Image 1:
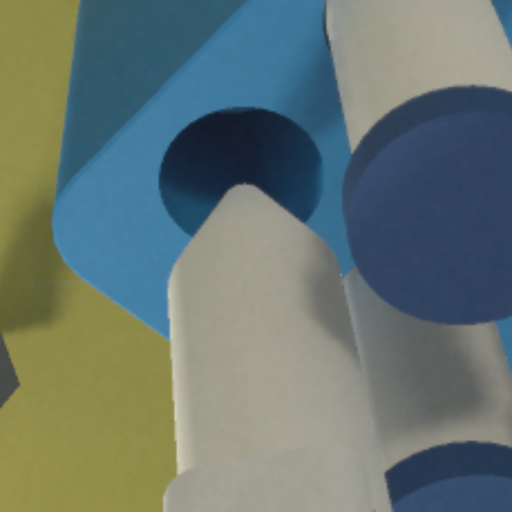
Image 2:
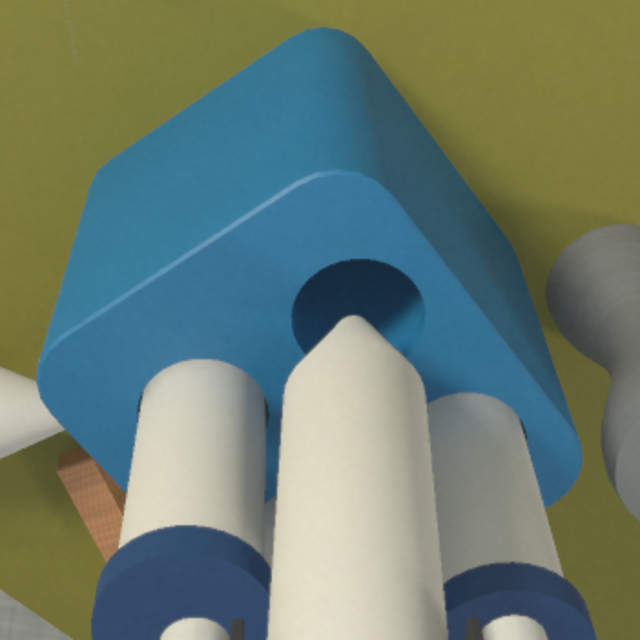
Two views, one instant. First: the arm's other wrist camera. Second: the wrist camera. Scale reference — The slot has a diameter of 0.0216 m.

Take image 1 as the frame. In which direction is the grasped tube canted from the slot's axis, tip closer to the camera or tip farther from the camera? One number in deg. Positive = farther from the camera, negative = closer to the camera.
-2

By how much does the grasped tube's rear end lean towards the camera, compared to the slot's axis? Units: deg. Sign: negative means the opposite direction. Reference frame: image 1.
-2

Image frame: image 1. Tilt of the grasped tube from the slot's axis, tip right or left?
Left

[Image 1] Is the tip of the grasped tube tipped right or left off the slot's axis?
Left
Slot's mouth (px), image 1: (241, 179)
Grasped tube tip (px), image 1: (243, 201)
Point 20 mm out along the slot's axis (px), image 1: (248, 267)
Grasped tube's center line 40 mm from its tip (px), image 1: (271, 412)
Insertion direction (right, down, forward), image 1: [-0.06, -0.38, 0.92]
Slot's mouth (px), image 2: (358, 317)
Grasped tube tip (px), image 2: (353, 329)
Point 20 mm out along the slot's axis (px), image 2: (366, 389)
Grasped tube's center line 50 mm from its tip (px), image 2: (356, 555)
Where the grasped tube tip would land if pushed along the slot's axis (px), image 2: (352, 317)
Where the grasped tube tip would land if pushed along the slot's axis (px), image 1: (242, 186)
